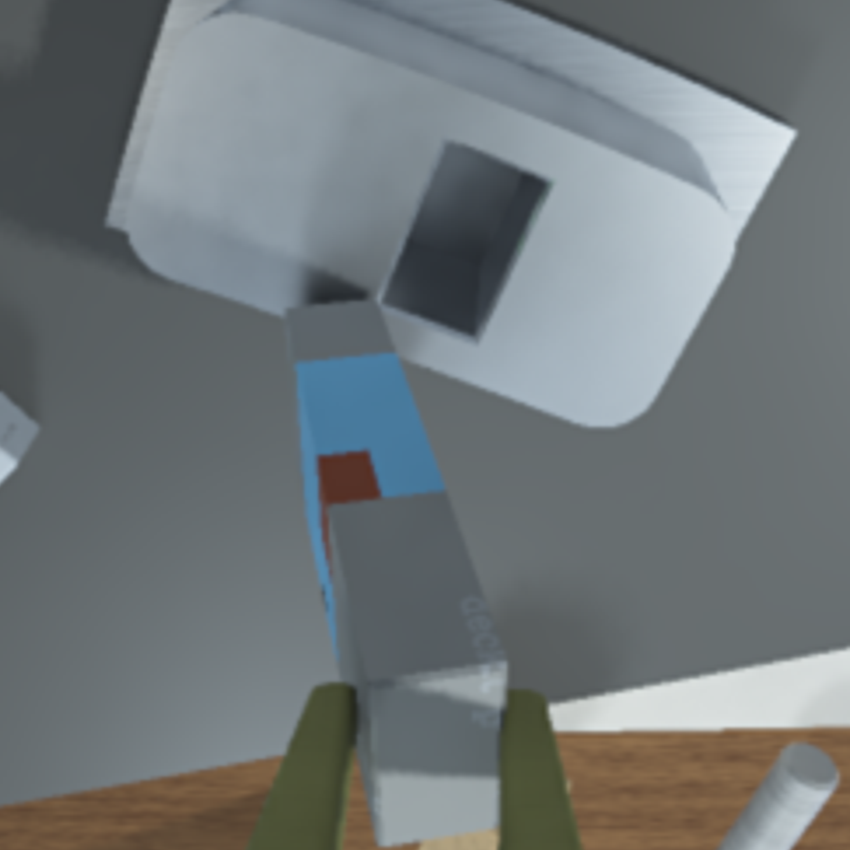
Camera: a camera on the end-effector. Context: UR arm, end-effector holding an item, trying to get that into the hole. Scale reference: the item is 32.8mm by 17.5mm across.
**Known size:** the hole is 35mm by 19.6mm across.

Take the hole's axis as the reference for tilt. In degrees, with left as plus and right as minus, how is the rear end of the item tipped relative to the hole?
-15.0°
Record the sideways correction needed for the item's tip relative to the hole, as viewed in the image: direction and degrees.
Right, 15.0°
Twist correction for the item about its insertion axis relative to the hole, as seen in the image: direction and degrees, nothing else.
clockwise 20.8°
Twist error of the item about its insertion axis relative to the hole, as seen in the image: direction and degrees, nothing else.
counterclockwise 20.8°
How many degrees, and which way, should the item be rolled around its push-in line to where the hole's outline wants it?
20.8° clockwise.
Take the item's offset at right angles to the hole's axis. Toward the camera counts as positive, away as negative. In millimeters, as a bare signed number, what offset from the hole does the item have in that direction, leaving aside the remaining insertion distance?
-31
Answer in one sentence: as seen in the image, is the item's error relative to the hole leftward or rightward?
Its error is leftward.
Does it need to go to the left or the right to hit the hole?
right
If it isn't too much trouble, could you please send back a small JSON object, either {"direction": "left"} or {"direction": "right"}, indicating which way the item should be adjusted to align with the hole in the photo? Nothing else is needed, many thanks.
{"direction": "right"}
